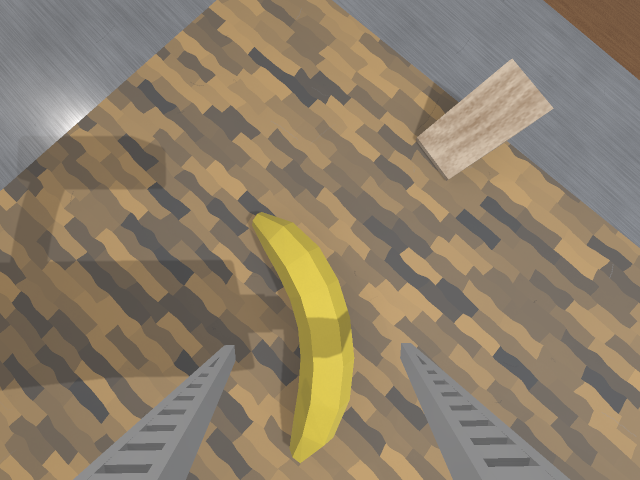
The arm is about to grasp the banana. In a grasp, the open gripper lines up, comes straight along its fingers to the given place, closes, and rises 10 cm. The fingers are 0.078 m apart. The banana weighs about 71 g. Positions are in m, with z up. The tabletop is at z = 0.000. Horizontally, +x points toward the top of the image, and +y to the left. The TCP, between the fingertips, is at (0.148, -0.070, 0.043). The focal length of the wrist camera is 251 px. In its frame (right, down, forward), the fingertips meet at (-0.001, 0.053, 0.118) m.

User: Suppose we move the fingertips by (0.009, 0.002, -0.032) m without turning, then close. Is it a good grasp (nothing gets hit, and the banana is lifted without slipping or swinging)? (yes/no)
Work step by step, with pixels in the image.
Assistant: Open fingertips: (249, 319) and (379, 318)
Their height above the table: 0.012 m
Way in: clear.
The fingers overlap it by 0.018 m from their tips.
Width at the pads: 0.033 m
Once gripped, the pads press on it about 10° from head-on.
Weight: about 71 g
Center of mass: (312, 324)
The pads can hold that.
Answer: yes

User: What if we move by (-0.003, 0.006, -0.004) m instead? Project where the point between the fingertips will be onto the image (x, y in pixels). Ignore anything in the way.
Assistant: (305, 354)

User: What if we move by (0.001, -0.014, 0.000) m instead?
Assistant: (346, 349)

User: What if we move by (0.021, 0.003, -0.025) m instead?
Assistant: (313, 300)

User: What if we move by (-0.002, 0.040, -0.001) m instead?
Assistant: (233, 356)

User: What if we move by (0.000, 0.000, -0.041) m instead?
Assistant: (318, 330)

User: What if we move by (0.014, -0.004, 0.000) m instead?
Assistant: (326, 321)

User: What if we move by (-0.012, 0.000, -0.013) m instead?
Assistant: (318, 367)
